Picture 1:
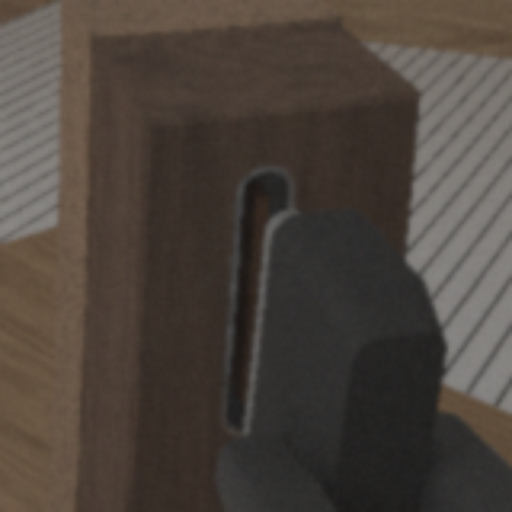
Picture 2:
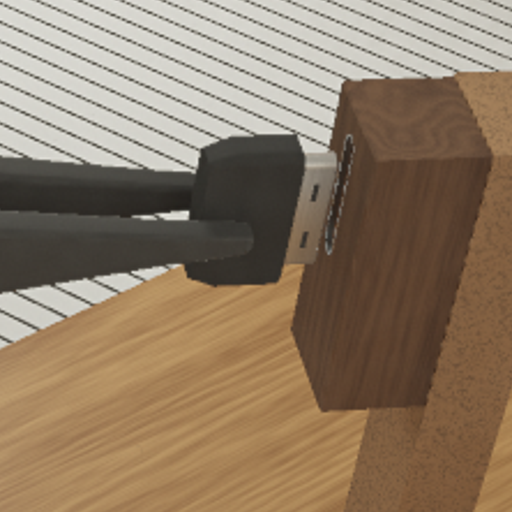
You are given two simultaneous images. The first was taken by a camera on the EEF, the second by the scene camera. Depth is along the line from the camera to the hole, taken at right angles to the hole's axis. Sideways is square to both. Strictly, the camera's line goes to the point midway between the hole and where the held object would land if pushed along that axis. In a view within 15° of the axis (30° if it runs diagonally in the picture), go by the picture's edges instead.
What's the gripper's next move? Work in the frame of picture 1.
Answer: Shift the grasped component 2.8 mm nearer to the camera. Then push it straight in.
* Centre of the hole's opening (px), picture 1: (257, 307)
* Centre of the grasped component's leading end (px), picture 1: (275, 344)
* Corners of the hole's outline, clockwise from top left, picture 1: (242, 176), (290, 171), (269, 425), (224, 431)
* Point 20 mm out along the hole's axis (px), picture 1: (321, 409)
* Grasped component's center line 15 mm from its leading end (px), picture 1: (324, 421)
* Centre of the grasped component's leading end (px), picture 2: (323, 208)
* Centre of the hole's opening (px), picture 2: (339, 195)
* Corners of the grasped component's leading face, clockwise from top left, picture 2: (333, 148), (339, 162), (314, 266), (309, 252)
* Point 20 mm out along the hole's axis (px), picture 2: (248, 198)
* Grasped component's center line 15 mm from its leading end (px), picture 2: (255, 211)
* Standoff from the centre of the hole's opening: 3.2 mm
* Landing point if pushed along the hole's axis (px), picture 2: (338, 208)
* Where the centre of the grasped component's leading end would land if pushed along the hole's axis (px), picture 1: (265, 329)

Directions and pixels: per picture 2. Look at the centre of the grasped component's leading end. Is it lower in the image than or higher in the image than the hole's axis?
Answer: Lower

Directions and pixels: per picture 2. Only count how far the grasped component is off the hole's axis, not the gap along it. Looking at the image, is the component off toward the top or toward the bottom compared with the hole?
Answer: It's off toward the bottom of the image.
